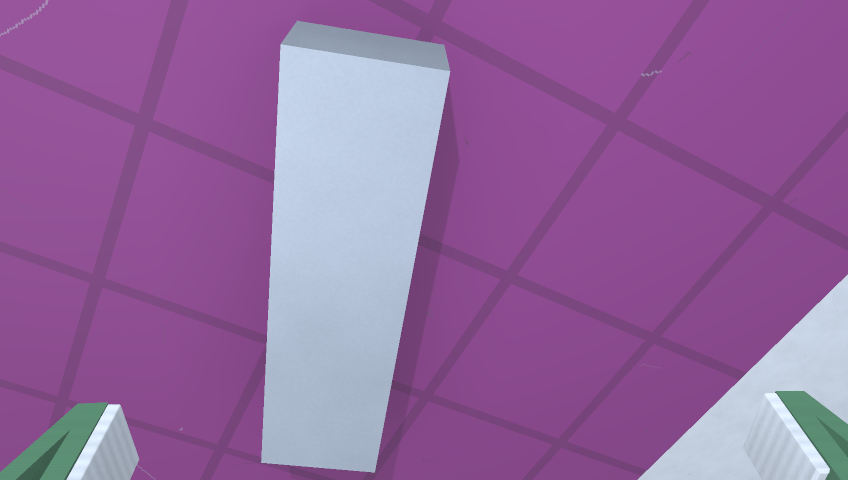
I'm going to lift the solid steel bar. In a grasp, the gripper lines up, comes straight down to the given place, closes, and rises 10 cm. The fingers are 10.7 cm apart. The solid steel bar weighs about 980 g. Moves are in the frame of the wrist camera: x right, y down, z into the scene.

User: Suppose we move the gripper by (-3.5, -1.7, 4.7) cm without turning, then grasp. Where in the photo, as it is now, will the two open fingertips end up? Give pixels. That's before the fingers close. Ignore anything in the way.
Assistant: (79, 302) and (511, 297)

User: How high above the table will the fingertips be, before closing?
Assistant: 3.7 cm

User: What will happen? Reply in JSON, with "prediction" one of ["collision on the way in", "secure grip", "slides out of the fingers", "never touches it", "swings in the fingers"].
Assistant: {"prediction": "never touches it"}
